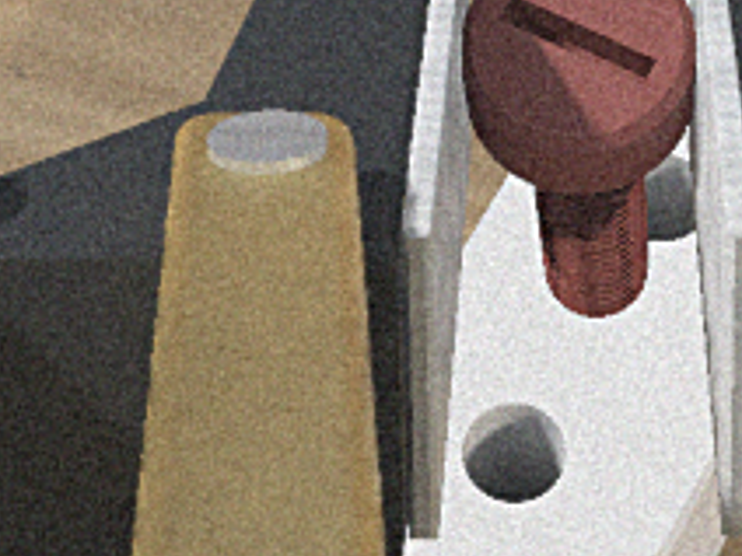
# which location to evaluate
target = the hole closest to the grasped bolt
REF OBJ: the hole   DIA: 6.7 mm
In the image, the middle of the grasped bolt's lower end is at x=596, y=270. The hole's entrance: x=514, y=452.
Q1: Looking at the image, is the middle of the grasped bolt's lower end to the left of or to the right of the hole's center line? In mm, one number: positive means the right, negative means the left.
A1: +4
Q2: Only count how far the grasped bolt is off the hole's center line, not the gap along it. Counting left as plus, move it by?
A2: 4 mm
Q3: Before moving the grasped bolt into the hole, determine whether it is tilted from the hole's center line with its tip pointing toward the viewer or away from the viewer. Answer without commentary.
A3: Away
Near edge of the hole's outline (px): x=509, y=503
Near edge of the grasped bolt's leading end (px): x=592, y=319
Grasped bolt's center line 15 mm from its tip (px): x=587, y=160
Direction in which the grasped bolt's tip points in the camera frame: [0.02, 0.54, 0.84]
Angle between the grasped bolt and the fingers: 51 degrees
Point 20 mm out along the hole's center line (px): x=523, y=326
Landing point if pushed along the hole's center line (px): x=574, y=452
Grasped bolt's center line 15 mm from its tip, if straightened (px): x=611, y=148
